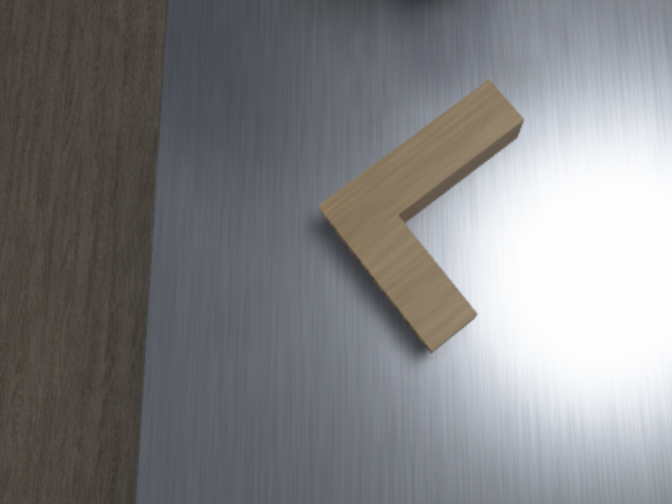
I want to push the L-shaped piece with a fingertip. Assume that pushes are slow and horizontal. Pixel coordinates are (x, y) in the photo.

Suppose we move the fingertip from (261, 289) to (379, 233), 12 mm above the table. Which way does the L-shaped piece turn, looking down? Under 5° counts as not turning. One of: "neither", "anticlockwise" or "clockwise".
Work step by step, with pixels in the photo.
In the photo, it goes mostly right.
The center of mass is at (419, 210).
The push's line passes through the center of mass.
Pushing right, through the center of mass, slides it with almost no turn.
Answer: neither
